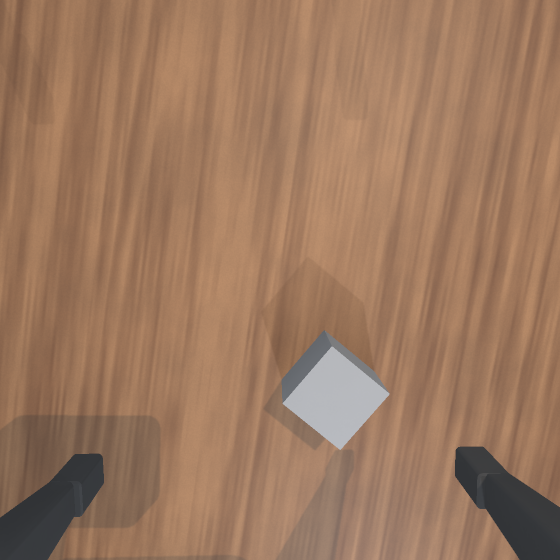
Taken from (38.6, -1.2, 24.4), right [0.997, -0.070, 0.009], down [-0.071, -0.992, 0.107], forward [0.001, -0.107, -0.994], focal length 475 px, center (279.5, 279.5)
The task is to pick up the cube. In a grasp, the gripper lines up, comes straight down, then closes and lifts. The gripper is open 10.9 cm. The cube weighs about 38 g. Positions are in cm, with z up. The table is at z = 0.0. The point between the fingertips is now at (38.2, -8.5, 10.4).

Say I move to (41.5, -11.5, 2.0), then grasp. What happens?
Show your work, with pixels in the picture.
Open fingertips: (238, 437) and (459, 432)
Their height above the table: 2.0 cm
Way in: clear.
The fingers overlap it by 1.5 cm from their tips.
They meet a corner or a slope.
That's too steep for friction to hold.
Answer: It slips out as the fingers close.

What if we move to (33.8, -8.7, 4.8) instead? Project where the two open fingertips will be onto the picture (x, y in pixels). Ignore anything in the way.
(48, 414) and (303, 409)

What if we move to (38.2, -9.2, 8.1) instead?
(127, 455) and (430, 450)

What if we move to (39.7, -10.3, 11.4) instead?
(148, 541) and (520, 533)
